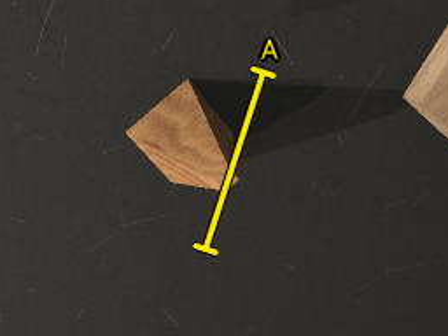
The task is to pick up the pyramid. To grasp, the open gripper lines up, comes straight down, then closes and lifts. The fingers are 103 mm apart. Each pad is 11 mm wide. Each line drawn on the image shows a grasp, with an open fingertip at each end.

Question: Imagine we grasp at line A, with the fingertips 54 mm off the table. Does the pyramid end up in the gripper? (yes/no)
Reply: no
